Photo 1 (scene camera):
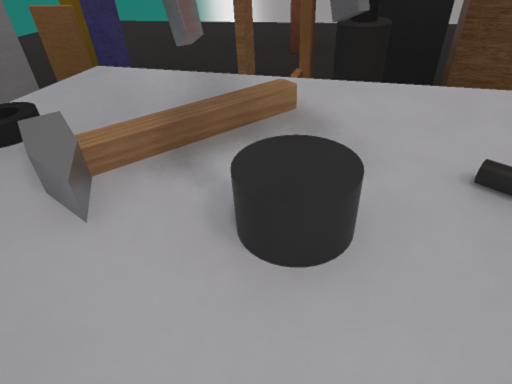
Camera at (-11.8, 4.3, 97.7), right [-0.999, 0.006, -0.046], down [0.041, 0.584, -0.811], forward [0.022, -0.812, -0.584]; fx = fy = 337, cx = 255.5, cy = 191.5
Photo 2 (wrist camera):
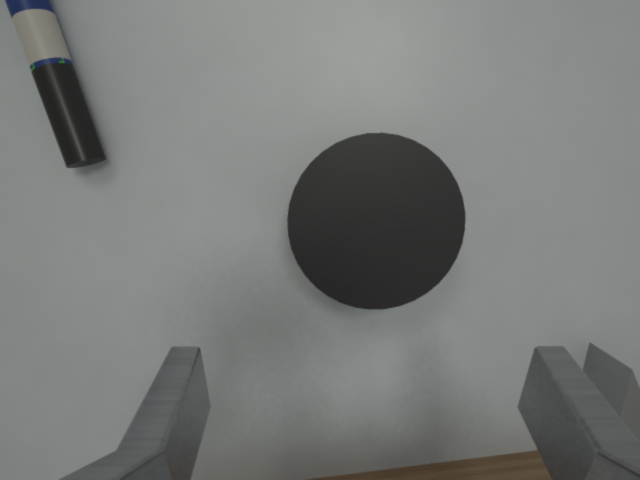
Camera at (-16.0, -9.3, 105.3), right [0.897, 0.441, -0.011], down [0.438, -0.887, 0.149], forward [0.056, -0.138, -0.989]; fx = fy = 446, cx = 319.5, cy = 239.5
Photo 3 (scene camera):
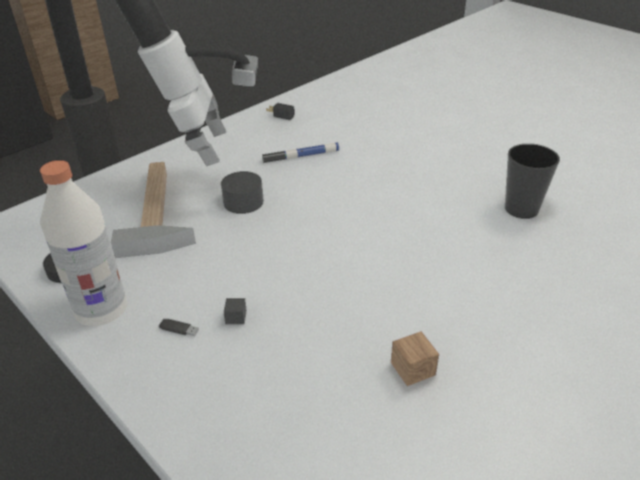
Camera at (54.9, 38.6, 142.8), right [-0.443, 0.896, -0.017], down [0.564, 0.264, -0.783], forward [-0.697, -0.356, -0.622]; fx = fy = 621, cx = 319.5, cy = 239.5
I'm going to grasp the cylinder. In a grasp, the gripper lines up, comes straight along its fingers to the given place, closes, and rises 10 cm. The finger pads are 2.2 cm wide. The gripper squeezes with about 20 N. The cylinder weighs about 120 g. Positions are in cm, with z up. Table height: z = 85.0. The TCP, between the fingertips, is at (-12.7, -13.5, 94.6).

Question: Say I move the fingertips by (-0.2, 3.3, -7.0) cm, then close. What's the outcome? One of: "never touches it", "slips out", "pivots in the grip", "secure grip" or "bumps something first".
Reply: secure grip
